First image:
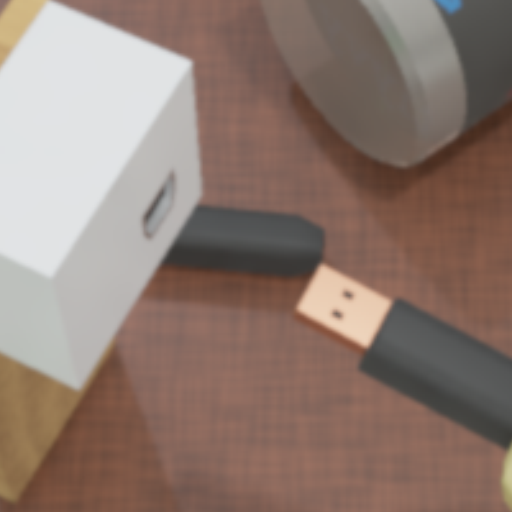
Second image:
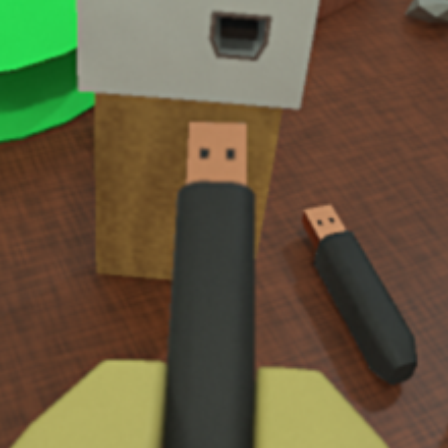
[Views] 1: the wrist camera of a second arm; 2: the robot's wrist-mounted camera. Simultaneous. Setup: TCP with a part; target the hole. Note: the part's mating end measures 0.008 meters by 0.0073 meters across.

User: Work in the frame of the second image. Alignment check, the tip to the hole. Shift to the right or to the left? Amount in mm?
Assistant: Right, 3.0 mm
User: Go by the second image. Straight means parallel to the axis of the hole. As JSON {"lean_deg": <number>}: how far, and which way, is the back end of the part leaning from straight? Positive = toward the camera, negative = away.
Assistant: {"lean_deg": -11}
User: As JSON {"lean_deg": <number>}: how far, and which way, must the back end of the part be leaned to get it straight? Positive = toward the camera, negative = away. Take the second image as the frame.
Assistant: {"lean_deg": 11}
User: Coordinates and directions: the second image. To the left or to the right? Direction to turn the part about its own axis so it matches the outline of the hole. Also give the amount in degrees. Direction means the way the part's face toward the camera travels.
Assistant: Right, 3 degrees
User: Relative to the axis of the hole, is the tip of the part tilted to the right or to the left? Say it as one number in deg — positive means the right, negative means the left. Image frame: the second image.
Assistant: 0
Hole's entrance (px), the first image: (159, 208)
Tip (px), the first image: (304, 294)
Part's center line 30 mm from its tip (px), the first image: (483, 390)
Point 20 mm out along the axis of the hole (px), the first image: (275, 260)
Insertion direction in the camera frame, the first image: [-0.87, -0.42, 0.25]
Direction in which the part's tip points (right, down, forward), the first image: [-0.88, -0.48, 0.06]
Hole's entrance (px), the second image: (239, 36)
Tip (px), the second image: (217, 137)
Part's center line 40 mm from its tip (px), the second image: (209, 401)
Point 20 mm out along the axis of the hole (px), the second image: (238, 110)
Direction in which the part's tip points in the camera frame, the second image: [0.06, -0.80, 0.60]
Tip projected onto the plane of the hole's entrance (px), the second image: (221, 35)
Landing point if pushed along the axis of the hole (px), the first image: (149, 223)
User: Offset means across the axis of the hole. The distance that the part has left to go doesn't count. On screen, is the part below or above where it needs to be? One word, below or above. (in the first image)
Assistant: below
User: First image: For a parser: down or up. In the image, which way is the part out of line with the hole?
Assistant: down
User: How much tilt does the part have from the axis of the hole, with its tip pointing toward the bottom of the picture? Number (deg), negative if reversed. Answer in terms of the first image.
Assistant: -4
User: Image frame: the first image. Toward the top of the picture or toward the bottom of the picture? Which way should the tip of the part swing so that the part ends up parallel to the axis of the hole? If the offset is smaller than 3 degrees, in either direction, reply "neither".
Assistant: Down
